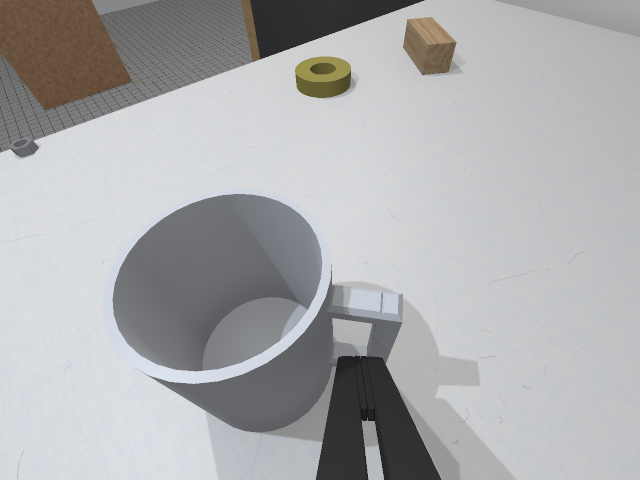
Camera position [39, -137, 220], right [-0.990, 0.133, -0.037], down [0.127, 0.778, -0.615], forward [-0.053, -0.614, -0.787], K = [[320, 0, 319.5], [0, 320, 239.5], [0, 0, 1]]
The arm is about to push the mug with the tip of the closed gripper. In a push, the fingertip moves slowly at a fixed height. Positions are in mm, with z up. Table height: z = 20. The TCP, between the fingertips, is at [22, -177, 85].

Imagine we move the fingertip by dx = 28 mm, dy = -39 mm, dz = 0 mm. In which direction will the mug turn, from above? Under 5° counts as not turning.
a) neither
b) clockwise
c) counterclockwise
c
